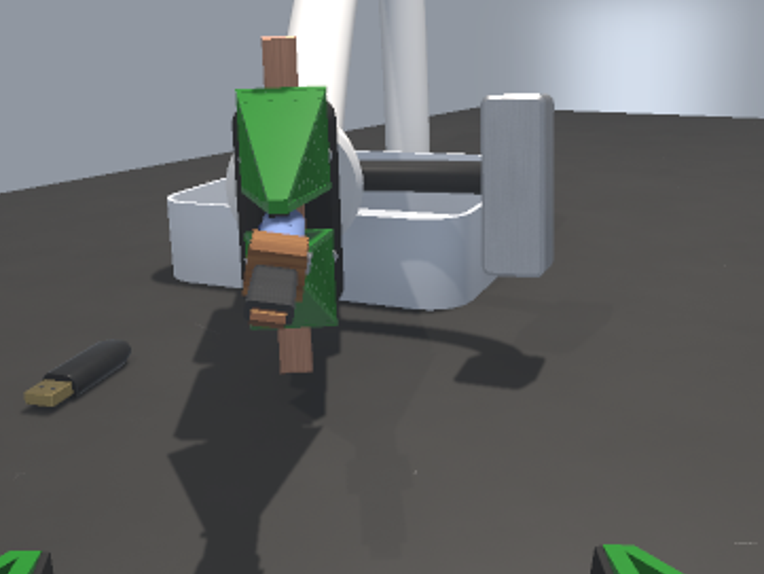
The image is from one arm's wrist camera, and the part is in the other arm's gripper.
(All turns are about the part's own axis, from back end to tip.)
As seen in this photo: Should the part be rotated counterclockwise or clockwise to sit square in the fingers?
Counterclockwise

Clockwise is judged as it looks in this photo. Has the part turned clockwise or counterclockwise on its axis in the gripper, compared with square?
Clockwise
